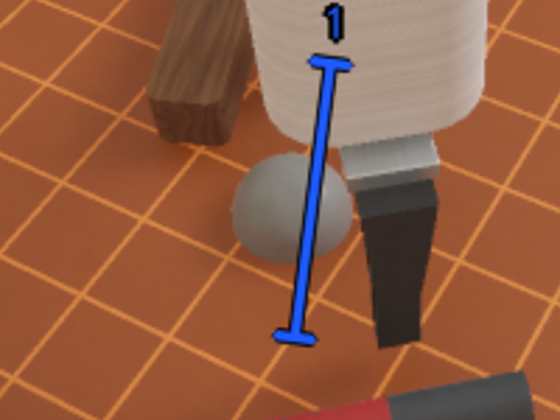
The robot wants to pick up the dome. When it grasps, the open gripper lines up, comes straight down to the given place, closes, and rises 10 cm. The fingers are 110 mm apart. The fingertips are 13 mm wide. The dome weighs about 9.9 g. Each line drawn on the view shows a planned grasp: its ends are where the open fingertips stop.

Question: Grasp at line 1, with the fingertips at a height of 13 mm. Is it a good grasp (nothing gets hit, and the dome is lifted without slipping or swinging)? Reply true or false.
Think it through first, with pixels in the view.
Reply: Open fingertips: [294, 337] and [330, 63]
Way in: clear.
The fingers overlap it by 7 mm from their tips.
They meet a corner or a slope.
That's too steep for friction to hold.
Answer: false
